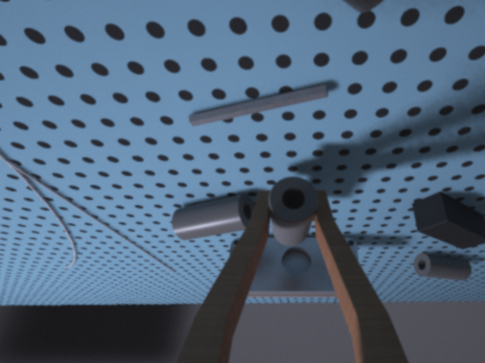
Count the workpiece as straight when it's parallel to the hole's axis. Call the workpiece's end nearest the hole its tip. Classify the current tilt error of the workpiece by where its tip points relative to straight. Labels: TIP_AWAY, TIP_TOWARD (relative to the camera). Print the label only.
TIP_AWAY
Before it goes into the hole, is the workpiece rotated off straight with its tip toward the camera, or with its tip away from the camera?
It's rotated with its tip away from the camera.
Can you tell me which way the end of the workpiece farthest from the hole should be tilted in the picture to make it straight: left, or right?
Left
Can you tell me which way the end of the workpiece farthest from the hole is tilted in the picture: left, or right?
Right
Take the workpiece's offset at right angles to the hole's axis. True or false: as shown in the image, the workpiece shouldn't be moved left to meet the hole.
True
